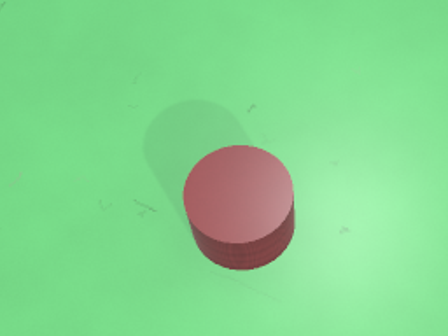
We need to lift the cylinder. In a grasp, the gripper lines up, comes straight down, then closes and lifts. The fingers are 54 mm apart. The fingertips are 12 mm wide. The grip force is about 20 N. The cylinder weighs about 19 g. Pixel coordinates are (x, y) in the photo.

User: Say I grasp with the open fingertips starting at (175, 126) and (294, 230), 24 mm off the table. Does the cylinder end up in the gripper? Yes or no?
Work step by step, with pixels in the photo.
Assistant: Way in: clear.
Between the pads: nothing. They close 2 mm short of it.
Answer: No
